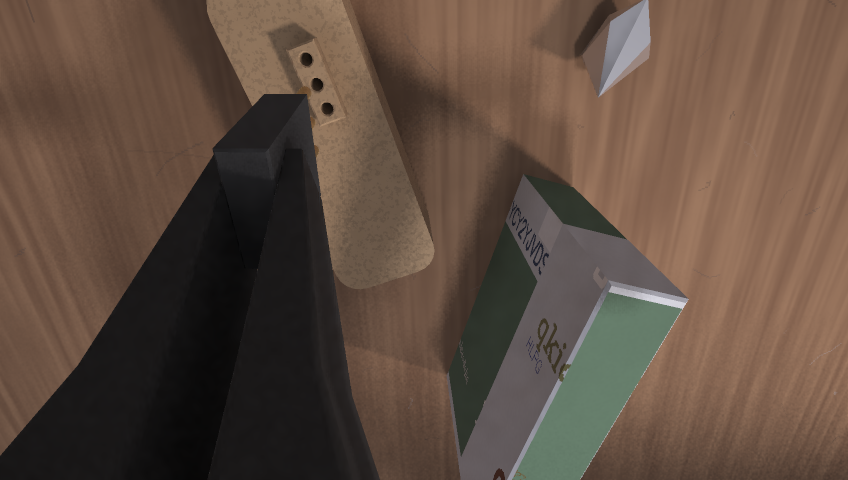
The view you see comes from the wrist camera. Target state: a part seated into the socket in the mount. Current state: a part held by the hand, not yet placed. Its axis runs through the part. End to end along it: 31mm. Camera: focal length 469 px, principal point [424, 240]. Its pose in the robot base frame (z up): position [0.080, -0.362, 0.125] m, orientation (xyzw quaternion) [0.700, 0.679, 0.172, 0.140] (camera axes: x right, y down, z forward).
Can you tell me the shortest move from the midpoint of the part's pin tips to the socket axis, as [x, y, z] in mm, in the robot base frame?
[-3.9, -1.2, 0.0]
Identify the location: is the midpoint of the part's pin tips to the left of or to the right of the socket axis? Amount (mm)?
right, 1 mm
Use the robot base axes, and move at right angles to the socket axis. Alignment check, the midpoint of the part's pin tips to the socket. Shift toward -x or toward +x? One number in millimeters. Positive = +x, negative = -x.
-4
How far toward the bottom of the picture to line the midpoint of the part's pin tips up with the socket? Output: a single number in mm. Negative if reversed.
-4
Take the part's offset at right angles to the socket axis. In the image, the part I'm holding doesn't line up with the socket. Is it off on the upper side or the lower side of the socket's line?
lower
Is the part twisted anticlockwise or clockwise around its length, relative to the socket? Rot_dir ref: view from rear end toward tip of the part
clockwise
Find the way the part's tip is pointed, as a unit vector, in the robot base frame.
[-0.15, 0.06, -0.99]
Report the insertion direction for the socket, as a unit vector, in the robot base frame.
[0.00, 0.00, -1.00]
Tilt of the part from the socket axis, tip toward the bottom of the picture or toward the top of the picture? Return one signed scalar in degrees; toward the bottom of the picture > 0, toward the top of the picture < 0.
-8
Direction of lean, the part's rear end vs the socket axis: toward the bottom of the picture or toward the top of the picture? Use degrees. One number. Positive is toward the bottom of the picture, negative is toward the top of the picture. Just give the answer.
8
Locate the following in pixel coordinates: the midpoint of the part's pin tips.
[309, 122]
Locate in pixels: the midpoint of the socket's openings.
[316, 84]
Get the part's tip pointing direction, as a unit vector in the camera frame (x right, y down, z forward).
[0.00, -0.56, 0.83]
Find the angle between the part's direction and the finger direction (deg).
30°
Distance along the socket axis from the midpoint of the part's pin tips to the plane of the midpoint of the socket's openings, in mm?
Can't tell exactly when looking along the axis: probably 12 to 23 mm. A side view would help.
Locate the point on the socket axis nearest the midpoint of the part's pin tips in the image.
[299, 99]
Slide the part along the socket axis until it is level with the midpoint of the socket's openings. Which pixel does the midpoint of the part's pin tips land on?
[324, 104]
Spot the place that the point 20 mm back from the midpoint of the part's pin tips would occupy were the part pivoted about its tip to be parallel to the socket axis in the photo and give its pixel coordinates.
[284, 152]
